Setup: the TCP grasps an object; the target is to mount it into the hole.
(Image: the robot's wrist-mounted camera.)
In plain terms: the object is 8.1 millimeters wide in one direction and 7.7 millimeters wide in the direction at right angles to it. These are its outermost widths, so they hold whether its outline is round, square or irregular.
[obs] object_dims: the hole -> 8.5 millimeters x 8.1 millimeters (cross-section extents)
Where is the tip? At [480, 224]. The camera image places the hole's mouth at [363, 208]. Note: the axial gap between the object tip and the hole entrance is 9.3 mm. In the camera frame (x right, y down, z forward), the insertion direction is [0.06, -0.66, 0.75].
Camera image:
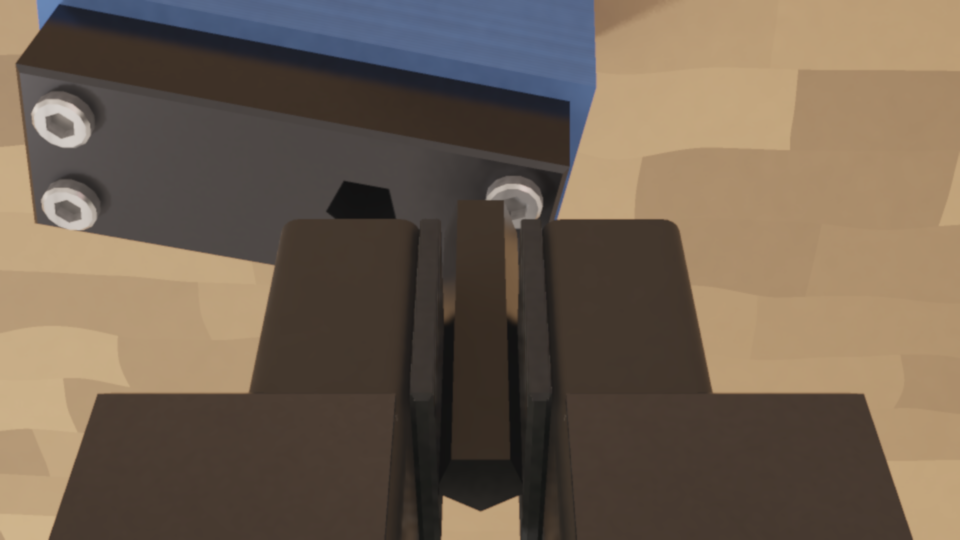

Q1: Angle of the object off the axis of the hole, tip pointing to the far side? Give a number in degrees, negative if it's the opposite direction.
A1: -1
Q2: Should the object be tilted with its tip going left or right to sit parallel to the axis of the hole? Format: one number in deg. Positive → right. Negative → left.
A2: 4
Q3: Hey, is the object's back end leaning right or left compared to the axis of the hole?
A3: Right
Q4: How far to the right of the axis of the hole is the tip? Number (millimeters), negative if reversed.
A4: 14
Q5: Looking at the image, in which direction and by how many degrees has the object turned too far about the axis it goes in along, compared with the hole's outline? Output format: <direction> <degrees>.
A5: counterclockwise 10
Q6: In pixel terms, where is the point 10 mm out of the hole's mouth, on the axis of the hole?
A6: [350, 263]
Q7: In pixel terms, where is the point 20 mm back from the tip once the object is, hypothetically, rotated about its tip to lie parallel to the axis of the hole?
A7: [467, 354]
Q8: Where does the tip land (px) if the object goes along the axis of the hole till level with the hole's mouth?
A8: [485, 174]
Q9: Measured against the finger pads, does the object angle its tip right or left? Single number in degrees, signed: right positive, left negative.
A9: 0
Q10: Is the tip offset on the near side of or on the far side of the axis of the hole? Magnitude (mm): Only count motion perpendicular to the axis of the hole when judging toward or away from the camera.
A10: 8 mm to the near side
